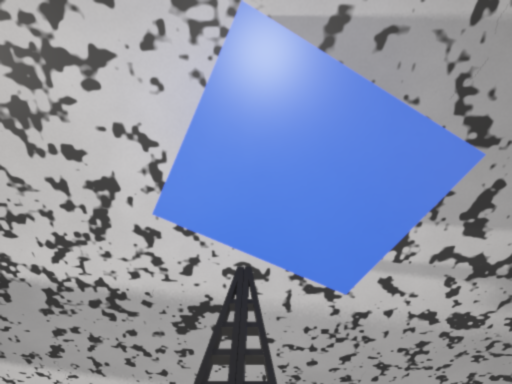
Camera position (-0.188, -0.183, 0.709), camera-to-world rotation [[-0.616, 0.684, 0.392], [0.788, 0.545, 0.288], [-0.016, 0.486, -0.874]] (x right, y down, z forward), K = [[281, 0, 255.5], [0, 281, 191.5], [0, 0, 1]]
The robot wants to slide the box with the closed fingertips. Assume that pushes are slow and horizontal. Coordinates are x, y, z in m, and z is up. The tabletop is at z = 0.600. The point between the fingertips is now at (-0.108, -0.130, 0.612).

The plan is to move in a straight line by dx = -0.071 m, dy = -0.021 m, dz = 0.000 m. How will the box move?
It slides, and turns counterclockwise by about 35° (seen from above).

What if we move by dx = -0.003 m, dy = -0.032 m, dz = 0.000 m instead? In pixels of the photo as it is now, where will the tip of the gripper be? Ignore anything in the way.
(189, 230)
